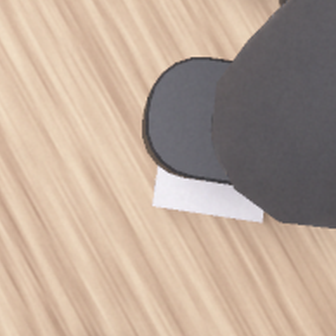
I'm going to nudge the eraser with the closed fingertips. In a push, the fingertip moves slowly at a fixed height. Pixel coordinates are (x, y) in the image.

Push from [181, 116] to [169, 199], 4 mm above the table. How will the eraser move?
It slides, and turns counterclockwise by about 45° (seen from above).
